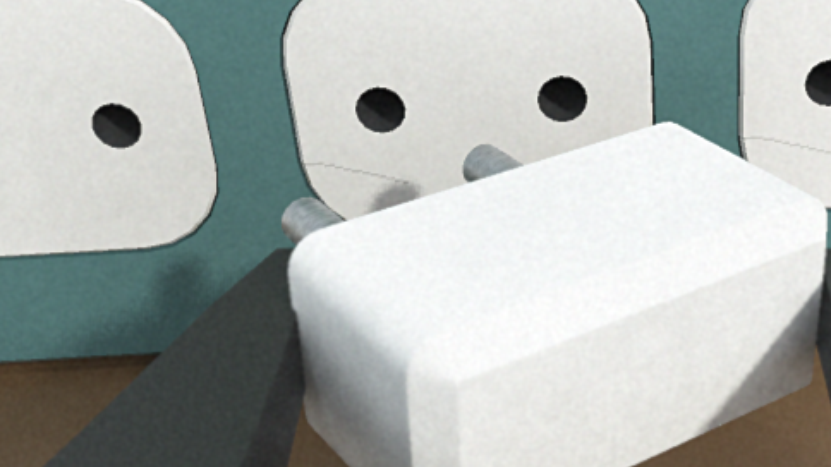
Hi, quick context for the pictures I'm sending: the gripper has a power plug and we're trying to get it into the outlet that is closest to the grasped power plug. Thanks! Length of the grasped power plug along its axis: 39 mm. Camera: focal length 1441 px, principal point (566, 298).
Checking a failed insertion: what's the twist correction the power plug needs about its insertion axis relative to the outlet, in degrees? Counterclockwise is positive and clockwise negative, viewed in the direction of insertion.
3°

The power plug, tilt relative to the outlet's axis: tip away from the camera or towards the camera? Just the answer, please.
away

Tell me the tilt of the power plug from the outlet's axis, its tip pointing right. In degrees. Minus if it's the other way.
-34

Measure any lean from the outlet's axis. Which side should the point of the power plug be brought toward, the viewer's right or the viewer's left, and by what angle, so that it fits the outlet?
The viewer's right, 34°

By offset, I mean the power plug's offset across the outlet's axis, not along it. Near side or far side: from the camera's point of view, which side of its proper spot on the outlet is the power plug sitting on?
Far side

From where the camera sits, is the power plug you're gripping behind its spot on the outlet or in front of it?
Behind
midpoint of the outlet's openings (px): (471, 104)
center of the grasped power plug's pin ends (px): (393, 189)
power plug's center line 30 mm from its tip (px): (581, 329)
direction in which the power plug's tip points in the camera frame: [-0.58, -0.42, 0.70]
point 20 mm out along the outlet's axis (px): (461, 194)
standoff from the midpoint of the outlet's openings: 18.1 mm
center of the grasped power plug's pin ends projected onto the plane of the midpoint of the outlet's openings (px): (408, 108)
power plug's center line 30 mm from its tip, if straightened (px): (357, 373)
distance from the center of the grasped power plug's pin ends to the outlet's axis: 6.5 mm
